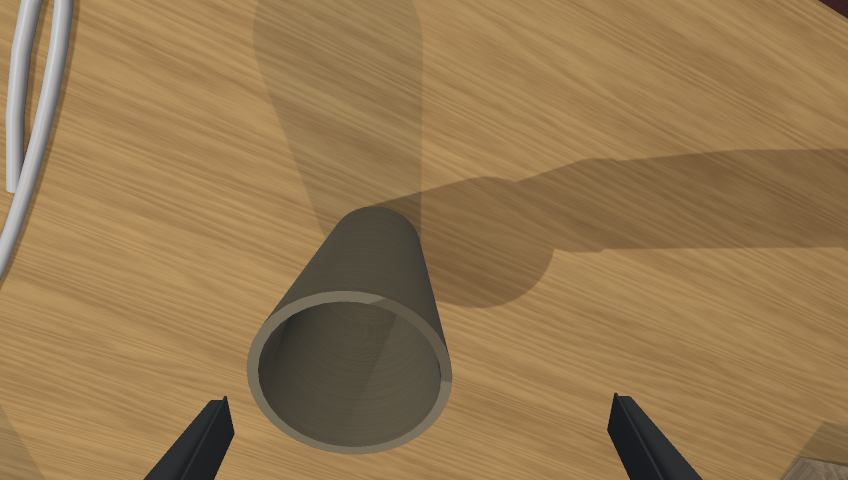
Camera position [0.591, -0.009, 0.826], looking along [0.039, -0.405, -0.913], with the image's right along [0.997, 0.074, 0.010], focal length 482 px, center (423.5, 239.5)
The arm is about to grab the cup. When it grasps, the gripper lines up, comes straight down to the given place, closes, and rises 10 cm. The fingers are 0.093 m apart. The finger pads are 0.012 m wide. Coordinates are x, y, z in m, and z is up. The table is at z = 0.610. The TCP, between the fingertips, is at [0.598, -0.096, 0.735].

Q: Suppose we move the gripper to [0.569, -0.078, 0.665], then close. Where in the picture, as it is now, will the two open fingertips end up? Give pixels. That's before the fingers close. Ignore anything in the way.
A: [215, 230] and [473, 228]

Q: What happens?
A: A finger catches its edge, and pushes it aside.
